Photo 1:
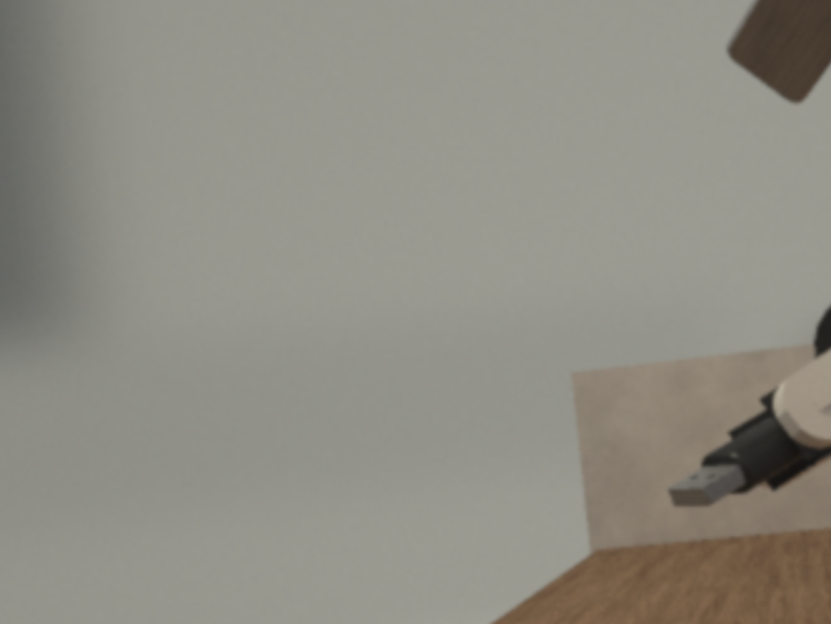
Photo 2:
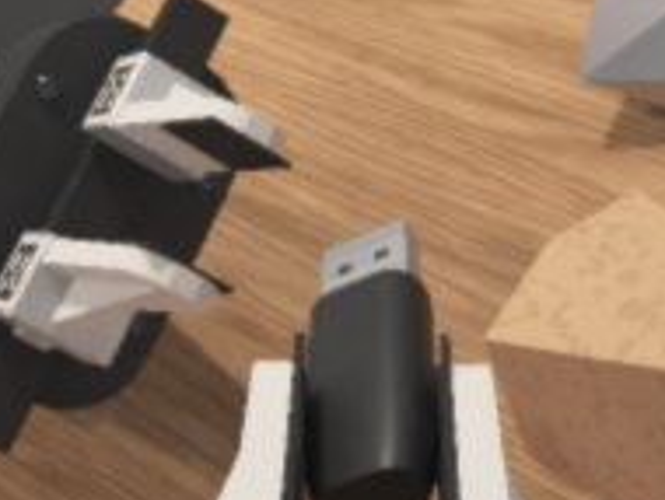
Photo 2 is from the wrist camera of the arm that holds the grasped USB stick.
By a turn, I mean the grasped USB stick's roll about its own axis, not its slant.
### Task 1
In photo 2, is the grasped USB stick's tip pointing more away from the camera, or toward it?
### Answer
Away
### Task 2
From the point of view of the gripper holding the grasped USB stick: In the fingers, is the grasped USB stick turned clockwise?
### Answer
No
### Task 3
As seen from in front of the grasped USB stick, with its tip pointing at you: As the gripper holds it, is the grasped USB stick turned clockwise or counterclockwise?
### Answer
Clockwise
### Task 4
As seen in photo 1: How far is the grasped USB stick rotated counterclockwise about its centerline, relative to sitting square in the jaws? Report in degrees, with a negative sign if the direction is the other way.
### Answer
-28
